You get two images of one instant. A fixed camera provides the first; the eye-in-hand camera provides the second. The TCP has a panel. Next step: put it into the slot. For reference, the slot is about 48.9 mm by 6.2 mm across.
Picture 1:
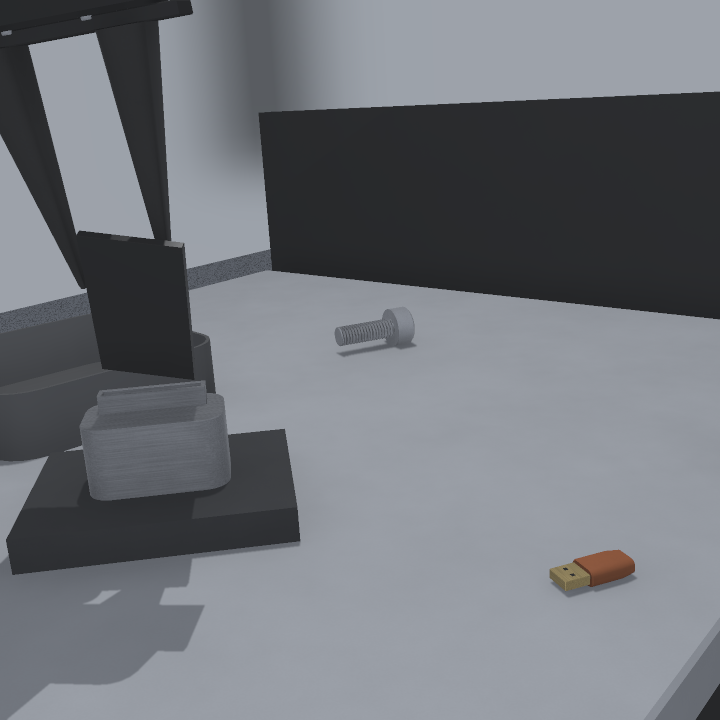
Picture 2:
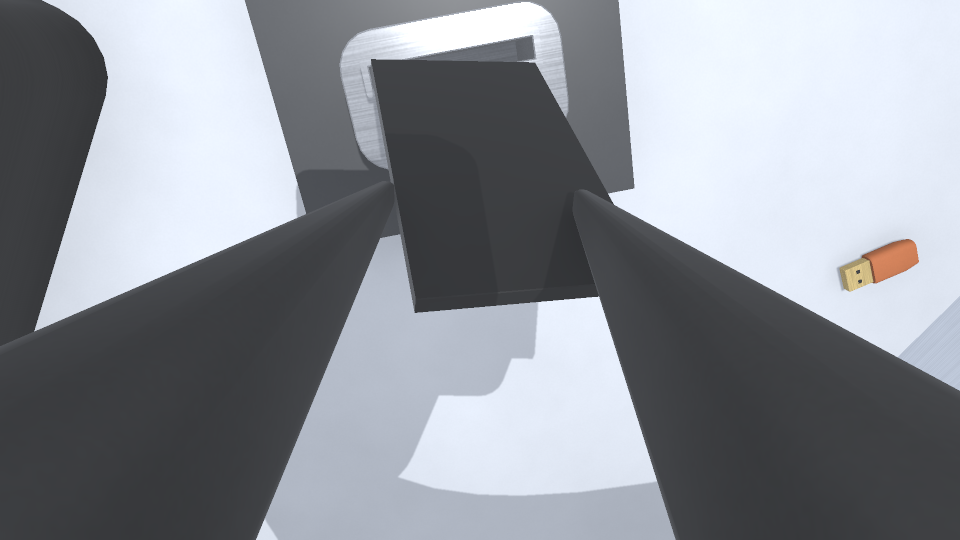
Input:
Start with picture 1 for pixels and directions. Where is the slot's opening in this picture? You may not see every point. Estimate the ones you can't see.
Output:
[151, 388]
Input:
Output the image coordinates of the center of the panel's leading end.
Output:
[149, 372]
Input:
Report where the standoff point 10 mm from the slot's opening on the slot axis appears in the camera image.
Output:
[149, 369]
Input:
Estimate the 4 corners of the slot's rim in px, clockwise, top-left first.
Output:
[103, 391], [200, 382], [200, 385], [101, 395]
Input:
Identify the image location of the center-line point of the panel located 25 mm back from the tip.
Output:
[144, 336]
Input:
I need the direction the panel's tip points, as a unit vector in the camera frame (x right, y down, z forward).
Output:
[-0.07, 0.70, 0.72]
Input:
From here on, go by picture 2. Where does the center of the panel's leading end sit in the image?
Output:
[455, 67]
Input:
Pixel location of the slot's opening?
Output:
[452, 62]
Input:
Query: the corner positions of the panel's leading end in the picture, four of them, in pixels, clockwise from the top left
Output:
[370, 58], [534, 62], [532, 74], [370, 72]
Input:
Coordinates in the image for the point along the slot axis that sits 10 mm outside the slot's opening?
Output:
[454, 62]
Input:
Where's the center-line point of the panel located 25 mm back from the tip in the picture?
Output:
[473, 117]
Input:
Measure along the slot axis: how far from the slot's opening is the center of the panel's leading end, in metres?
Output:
0.0092 m
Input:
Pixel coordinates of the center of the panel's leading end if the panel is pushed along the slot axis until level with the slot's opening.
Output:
[453, 67]
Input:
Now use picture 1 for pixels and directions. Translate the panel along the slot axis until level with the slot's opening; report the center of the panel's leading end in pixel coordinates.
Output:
[151, 389]
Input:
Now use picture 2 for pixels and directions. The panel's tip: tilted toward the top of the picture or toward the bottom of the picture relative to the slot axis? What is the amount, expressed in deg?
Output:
up, 29°
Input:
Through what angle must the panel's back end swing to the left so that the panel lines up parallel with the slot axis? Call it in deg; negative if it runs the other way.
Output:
+8
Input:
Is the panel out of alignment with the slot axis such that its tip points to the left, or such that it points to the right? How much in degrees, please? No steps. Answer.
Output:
left, 8°
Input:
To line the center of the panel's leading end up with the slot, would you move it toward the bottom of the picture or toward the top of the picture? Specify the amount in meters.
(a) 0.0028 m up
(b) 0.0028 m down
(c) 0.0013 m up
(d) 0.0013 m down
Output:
c
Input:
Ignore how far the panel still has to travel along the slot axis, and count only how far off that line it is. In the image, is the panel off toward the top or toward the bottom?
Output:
Bottom
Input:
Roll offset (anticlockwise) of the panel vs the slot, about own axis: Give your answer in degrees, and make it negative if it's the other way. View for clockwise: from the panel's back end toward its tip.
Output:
-13
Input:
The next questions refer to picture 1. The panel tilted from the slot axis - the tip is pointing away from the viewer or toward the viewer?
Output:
away
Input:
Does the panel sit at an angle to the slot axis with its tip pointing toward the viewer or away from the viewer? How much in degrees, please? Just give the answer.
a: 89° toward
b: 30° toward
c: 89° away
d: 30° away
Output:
d
